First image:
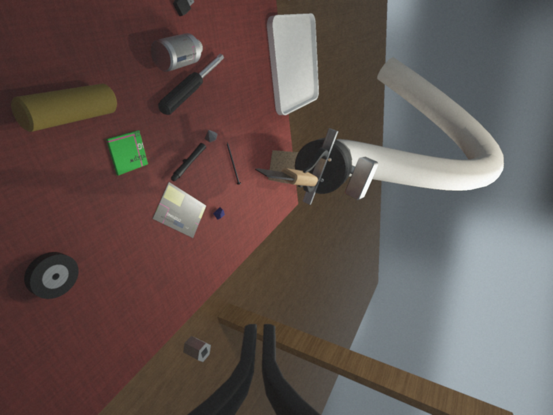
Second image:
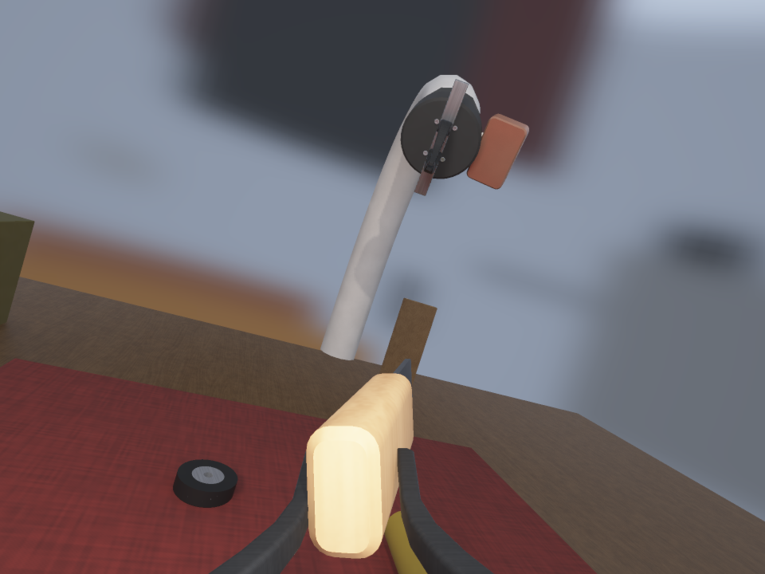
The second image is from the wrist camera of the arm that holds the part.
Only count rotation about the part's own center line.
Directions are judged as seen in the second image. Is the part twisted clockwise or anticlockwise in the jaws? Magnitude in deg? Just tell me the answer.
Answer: 2 degrees anticlockwise
